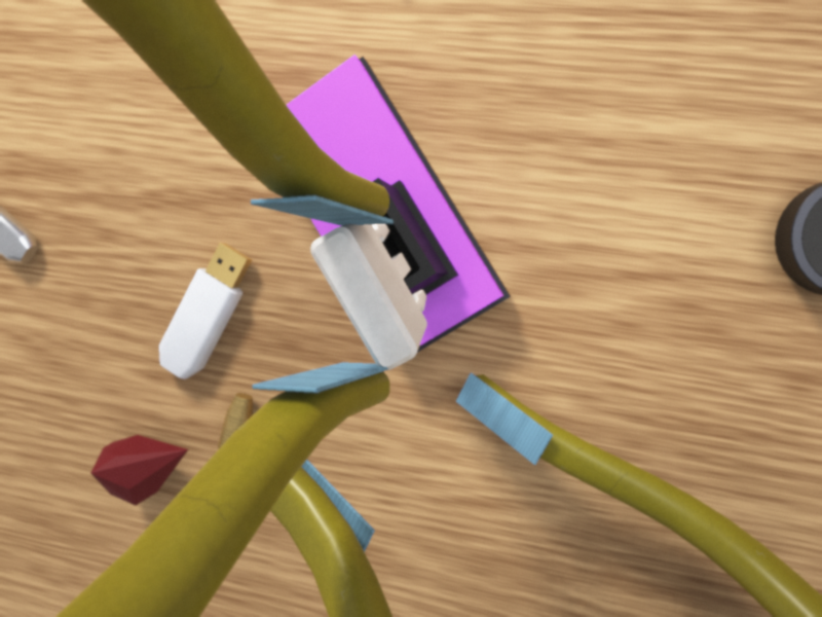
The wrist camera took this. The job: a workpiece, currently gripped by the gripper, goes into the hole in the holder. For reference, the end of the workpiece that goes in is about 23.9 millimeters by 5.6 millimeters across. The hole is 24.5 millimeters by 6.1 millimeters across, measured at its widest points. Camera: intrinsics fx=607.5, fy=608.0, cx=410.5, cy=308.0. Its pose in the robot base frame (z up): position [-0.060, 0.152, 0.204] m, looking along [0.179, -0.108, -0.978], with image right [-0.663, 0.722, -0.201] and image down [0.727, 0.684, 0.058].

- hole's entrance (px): [388, 236]
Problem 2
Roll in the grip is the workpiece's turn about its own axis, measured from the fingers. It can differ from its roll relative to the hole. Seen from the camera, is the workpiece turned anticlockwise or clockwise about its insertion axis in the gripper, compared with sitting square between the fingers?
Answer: Anticlockwise
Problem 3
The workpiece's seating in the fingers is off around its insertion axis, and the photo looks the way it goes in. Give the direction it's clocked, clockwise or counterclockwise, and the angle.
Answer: counterclockwise, 28°
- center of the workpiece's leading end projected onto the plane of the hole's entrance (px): [405, 266]
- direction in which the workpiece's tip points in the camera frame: [0.12, -0.21, 0.97]
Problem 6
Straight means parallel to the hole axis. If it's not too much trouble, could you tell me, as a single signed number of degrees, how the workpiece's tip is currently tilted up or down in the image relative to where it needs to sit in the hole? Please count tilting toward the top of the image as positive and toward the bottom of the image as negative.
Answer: +9°
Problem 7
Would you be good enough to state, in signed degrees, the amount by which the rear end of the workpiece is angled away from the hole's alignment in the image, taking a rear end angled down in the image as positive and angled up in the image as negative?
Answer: +9°
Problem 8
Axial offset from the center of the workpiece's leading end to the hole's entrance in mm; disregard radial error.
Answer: Hard to tell when looking along the axis: roughly 8 to 26 mm. A look from the side would help.
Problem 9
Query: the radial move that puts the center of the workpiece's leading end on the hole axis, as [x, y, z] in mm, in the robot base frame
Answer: [-2.7, -8.9, 0.0]
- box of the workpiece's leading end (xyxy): [366, 223, 427, 307]
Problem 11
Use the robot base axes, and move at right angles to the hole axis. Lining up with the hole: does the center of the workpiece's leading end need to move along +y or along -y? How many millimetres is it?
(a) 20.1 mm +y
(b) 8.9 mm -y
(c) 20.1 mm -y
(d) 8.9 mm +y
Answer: b
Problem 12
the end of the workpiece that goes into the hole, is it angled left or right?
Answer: left
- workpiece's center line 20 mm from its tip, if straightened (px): [376, 265]
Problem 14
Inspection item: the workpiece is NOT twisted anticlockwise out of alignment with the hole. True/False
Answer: True
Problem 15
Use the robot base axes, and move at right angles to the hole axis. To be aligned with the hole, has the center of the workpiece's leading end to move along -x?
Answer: yes
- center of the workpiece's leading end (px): [396, 265]
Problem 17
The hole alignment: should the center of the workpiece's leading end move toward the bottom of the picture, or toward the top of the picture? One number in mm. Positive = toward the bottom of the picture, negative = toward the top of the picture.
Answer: -8.0
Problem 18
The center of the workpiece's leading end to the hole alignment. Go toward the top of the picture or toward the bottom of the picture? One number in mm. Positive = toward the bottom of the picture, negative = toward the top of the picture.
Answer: -8.0
